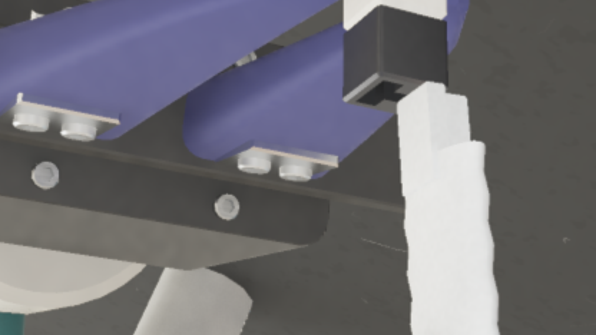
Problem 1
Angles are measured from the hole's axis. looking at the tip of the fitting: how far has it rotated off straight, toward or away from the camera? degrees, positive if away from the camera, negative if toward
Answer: -2°
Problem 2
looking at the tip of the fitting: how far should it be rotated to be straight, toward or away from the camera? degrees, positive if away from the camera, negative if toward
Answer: +2°
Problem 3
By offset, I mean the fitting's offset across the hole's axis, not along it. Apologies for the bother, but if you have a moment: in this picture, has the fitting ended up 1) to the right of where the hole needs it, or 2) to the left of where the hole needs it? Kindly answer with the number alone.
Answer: 1
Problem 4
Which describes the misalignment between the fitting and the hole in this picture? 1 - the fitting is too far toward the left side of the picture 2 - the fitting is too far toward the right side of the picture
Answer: 2
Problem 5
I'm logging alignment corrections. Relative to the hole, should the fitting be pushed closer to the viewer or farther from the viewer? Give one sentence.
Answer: It should be pushed farther from the viewer.
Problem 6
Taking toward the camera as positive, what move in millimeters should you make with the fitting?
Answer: -8.5 mm
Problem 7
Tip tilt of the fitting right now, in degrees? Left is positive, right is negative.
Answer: +3°
